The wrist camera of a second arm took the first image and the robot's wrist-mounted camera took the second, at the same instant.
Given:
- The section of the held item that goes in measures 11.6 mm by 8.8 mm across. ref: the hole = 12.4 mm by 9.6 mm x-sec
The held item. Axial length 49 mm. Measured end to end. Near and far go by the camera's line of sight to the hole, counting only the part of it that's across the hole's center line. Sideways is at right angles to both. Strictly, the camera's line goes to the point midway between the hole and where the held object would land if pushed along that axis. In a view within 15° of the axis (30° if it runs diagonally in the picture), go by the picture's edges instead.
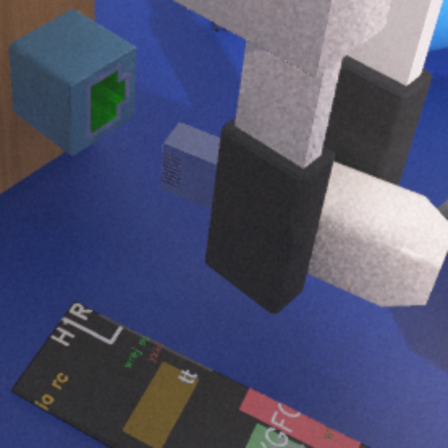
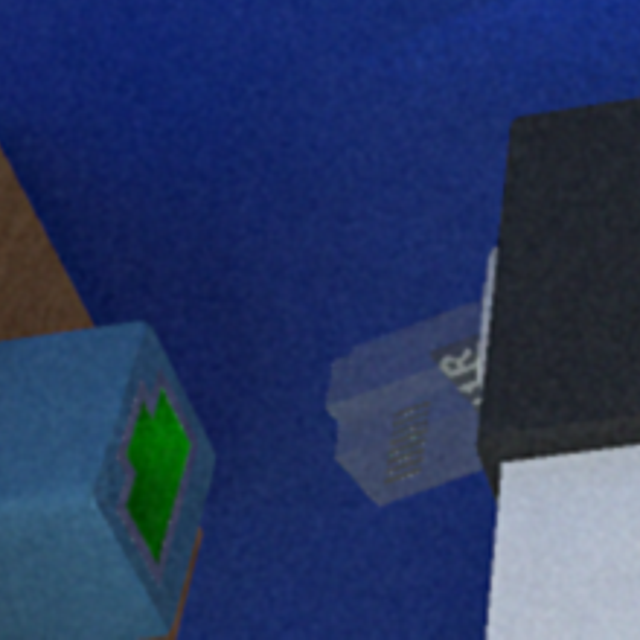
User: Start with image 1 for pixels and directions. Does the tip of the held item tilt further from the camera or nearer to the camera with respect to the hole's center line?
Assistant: nearer

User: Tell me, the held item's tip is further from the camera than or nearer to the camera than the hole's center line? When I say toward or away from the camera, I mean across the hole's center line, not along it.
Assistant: further
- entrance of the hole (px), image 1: [104, 102]
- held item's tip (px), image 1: [168, 154]
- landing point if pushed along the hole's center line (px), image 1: [104, 110]
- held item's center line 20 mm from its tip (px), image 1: [270, 196]
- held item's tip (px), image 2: [363, 425]
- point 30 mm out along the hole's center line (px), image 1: [222, 182]
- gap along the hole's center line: 17 mm

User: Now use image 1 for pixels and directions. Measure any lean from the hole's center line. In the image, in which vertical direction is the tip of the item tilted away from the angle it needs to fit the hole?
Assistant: Down
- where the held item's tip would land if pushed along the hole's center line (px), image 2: [165, 452]
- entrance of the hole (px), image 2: [159, 474]
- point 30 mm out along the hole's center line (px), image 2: [512, 427]

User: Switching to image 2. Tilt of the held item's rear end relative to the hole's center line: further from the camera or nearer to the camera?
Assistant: nearer

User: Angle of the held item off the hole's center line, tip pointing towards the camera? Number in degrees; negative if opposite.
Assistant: -11
